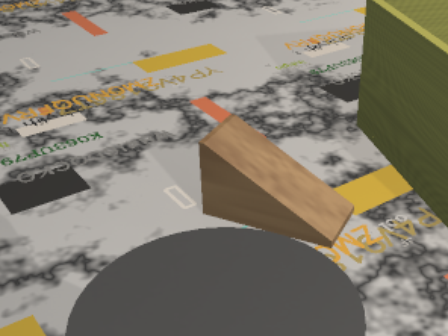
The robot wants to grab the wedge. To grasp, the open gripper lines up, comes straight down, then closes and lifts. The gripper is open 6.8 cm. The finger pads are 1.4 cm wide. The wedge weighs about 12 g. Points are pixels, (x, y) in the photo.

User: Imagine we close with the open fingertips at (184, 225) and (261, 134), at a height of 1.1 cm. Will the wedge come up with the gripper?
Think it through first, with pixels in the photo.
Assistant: Way in: clear.
The fingers overlap it by 1.9 cm from their tips.
Width at the pads: 2.4 cm
Once gripped, the pads press on it head-on.
Weight: about 12 g
Center of mass: (261, 184), 1.5 cm horizontally from the middle of where it's gripped
The pads can hold that.
Answer: Yes.
